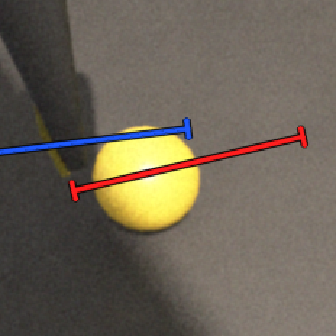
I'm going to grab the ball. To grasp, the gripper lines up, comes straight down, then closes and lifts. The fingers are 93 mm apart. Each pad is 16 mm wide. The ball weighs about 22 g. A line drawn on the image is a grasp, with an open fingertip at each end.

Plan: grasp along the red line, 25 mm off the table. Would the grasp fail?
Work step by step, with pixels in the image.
Open fingertips: (73, 190) and (302, 136)
Way in: clear.
The fingers overlap it by 16 mm from their tips.
Width at the pads: 38 mm
Once gripped, the pads press on it about 10° from head-on.
Weight: about 22 g
Center of mass: (147, 179), 1 mm horizontally from the middle of where it's gripped
The pads can hold that.
Answer: No.
